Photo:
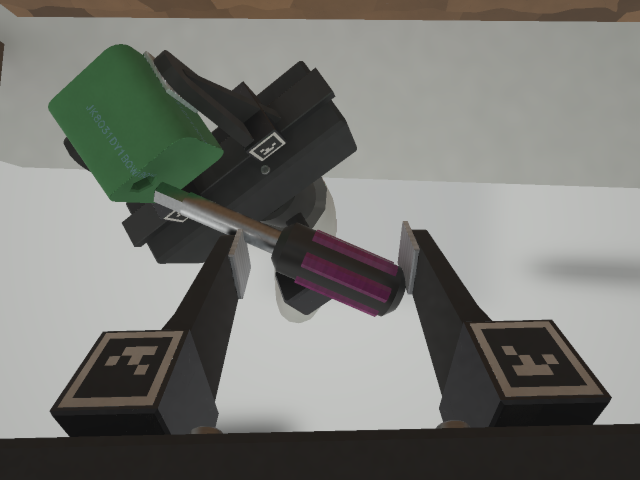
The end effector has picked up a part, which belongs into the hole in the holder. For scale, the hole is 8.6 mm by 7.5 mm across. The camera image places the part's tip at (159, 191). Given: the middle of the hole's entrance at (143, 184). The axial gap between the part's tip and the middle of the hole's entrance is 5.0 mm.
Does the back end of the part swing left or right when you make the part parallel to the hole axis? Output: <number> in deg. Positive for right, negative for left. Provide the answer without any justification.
-30

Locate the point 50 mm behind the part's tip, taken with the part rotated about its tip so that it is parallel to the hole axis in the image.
(245, 316)

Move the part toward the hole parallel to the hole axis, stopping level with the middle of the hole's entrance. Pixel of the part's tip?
(151, 179)

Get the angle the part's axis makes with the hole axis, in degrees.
32°
